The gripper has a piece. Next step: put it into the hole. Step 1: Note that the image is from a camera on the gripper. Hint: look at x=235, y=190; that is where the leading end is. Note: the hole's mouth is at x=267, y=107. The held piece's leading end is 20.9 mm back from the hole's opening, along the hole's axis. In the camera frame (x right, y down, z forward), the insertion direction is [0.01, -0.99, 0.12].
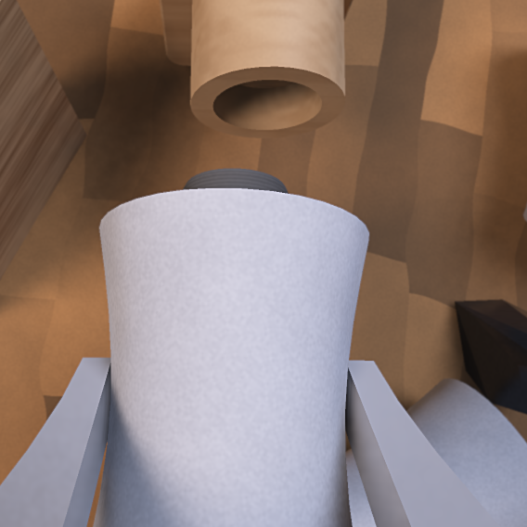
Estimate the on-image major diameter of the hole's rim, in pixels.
109

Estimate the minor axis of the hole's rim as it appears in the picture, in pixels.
50

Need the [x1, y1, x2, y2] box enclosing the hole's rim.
[213, 79, 321, 129]

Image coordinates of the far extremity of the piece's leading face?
x=236, y=208

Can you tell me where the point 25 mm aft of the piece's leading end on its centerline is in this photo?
x=230, y=320

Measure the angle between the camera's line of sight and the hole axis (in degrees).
64.2

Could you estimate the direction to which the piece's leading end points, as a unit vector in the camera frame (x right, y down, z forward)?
[0.04, -0.98, 0.21]

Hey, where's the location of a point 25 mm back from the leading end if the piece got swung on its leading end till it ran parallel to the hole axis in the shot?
x=234, y=322

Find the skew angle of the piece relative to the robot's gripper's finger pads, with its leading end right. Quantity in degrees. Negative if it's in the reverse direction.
1.7

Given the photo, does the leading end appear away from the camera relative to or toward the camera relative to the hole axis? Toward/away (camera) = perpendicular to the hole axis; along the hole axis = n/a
Toward

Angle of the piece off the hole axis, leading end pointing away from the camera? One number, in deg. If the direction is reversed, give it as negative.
5.5

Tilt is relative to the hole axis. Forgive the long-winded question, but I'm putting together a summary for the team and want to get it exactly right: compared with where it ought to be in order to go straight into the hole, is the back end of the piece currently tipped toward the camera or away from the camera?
Toward
